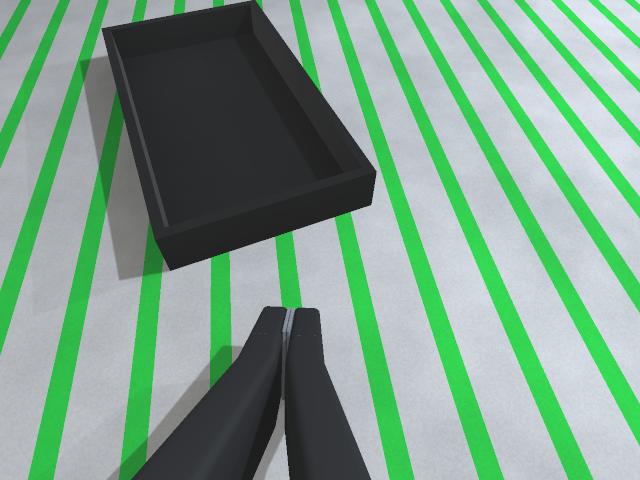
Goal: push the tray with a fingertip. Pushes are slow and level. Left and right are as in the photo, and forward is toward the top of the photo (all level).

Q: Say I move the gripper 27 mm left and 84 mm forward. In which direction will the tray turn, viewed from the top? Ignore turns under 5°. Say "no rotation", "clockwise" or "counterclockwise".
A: no rotation
